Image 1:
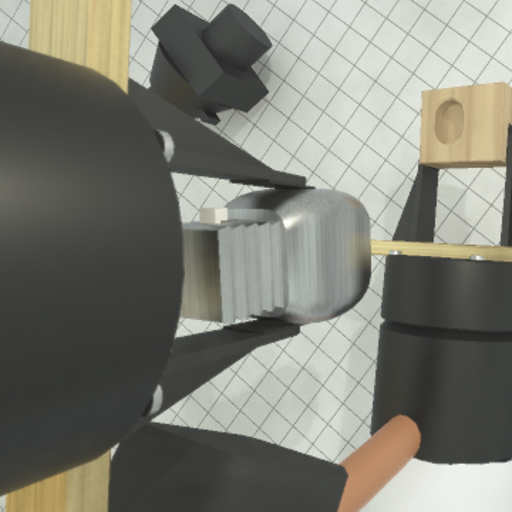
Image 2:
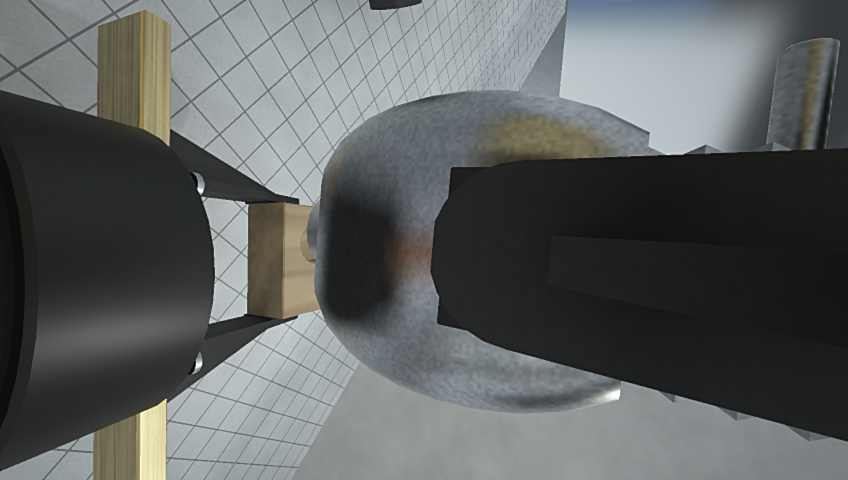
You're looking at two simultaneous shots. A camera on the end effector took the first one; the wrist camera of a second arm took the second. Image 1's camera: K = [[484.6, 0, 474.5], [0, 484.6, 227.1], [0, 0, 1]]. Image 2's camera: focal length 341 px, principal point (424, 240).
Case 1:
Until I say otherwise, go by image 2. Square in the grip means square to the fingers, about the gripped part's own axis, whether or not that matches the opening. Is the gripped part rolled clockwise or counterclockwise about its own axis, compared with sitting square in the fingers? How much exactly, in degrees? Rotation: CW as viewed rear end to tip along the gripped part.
counterclockwise, 0.3°
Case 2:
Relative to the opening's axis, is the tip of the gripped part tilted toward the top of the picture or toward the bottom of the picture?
up
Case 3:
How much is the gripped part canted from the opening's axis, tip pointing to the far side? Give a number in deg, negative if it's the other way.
+6.1
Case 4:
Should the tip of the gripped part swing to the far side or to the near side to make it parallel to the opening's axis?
near side
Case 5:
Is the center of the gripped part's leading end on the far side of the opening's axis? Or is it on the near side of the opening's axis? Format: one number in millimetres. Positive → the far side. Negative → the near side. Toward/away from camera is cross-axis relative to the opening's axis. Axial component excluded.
-47.5
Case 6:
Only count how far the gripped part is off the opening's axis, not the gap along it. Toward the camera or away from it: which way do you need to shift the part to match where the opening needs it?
Away
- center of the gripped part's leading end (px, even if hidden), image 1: (352, 243)
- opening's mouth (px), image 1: (447, 121)
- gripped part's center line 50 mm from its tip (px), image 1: (208, 270)
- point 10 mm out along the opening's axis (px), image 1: (434, 115)
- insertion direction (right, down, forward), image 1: [0.44, 0.03, 0.90]
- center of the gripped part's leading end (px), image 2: (348, 230)
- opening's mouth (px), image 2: (320, 243)
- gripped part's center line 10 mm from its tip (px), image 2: (398, 236)
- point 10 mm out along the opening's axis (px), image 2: (343, 243)
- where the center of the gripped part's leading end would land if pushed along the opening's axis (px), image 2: (170, 230)
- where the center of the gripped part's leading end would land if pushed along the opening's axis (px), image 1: (436, 242)
